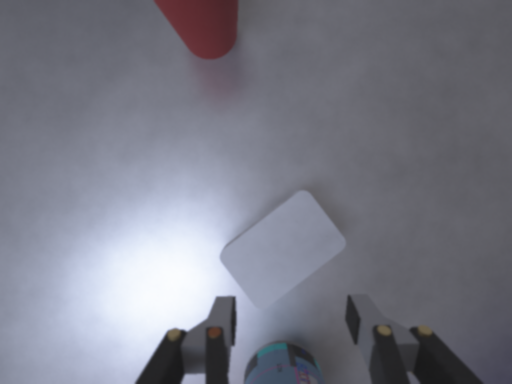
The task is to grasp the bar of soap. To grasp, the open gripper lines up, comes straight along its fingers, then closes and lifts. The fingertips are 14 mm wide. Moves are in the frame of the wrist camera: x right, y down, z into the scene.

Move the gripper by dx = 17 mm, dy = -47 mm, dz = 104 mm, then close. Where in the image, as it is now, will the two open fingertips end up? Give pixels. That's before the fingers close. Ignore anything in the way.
(265, 199) and (327, 198)

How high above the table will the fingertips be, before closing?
12 mm

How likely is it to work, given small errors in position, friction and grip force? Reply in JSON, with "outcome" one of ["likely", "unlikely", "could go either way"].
{"outcome": "unlikely"}

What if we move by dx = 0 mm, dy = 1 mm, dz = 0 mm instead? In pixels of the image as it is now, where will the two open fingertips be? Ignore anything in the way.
(236, 311) and (345, 309)
